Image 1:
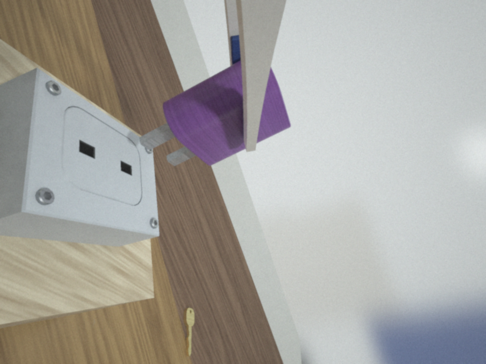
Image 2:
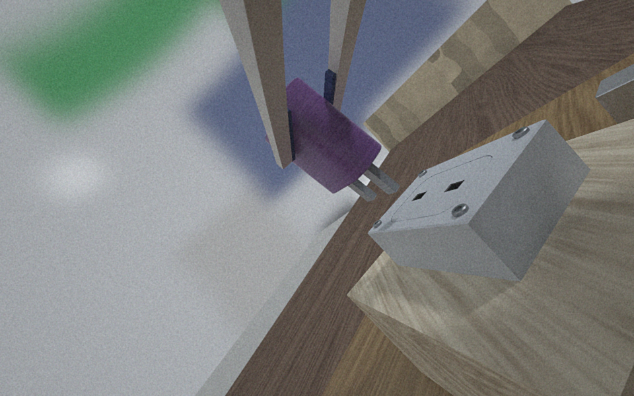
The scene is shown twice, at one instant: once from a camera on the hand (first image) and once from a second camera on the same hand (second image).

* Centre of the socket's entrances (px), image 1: [108, 159]
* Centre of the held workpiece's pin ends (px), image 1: [157, 153]
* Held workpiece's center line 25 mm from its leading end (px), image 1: [201, 131]
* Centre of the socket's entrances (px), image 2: [434, 191]
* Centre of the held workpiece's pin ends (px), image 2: [382, 194]
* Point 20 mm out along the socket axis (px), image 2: [403, 158]
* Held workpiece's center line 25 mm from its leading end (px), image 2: [344, 164]
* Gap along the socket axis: 10.9 mm
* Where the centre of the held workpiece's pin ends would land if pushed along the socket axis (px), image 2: [397, 210]
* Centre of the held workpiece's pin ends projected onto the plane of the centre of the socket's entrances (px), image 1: [138, 159]

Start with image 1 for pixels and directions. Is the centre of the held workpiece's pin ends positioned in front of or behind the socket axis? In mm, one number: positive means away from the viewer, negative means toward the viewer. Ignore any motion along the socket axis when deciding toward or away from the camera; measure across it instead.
21.7

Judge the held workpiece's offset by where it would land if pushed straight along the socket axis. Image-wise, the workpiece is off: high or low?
Low

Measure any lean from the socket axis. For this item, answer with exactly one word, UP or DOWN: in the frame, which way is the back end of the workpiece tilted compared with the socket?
UP

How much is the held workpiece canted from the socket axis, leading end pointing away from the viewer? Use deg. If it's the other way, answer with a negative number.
-5

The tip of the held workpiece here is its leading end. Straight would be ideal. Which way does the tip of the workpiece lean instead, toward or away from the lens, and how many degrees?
Toward the lens, 5°

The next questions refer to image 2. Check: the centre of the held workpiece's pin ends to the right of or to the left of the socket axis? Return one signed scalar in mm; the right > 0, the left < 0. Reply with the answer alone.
-18.0

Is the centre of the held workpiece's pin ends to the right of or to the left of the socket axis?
Left
